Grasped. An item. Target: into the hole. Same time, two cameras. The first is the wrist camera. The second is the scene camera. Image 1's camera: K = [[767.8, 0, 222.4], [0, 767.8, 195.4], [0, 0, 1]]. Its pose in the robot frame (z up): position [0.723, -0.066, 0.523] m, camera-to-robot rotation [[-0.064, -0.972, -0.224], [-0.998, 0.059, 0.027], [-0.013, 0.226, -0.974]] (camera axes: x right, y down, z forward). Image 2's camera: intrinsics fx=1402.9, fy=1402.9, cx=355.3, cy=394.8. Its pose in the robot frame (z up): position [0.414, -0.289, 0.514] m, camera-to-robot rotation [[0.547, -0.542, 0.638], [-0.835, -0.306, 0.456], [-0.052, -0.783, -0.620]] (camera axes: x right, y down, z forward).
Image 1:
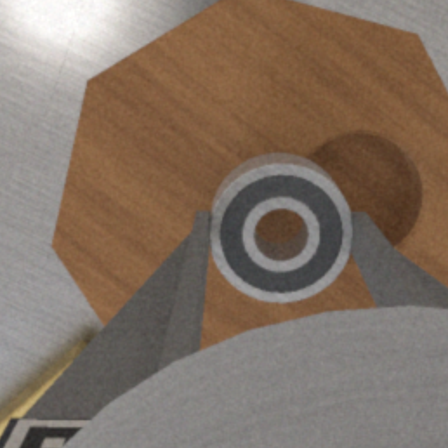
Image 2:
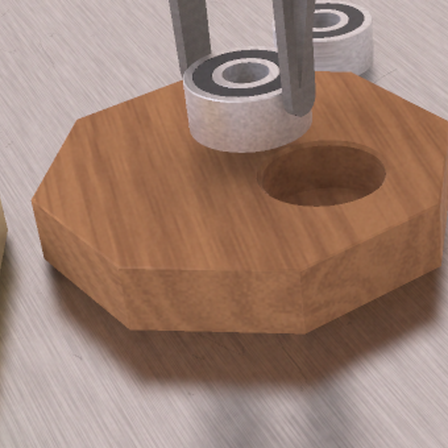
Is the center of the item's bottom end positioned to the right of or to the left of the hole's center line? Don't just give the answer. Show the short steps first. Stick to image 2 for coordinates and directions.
Leading end at (251, 122), hole at (323, 172)
Gap along the axis ≈ 10.0 mm
Pushed straight in, it lands at (254, 156)
Its miss has a component of 66.6 px left
Scale that way ≈ 3.76 px/mm
Offset = 66.6 / 3.76 = 17.7 mm
Answer: left
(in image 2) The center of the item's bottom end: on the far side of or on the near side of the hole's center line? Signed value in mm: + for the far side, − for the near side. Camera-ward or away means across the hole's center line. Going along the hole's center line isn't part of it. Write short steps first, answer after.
Image 2: leading end at (251, 122), hole at (323, 172)
Image 1: leading end at (277, 218), hole at (358, 198)
Let g be the gap along the axis, d the offset away from image 2's camera, and s the offset to the right in image 2
s ≈ -17.7 mm
In image 2 it looks 14.3 mm out along the axis: 0.87 g + 0.49 d + 0.01 s = 14.3
In image 1 it looks -6.9 mm out along the axis: 0.28 g - 0.96 d - 0.1 s = -6.9
Solving: g = 9.9 mm, d = 11.9 mm
Answer: 11.9
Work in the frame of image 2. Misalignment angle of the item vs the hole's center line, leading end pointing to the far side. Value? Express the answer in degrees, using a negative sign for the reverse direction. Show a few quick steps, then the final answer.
If it were straight, the item would be seen about 63° from end-on
It's seen about 63° from end-on
Its rear end leans 63 - 63 = 0°
Answer: 0
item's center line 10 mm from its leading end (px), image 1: (280, 229)
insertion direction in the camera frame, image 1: [0.01, -0.23, 0.97]
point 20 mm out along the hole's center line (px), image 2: (317, 102)
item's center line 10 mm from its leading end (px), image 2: (247, 87)
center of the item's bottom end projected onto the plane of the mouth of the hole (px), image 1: (275, 208)
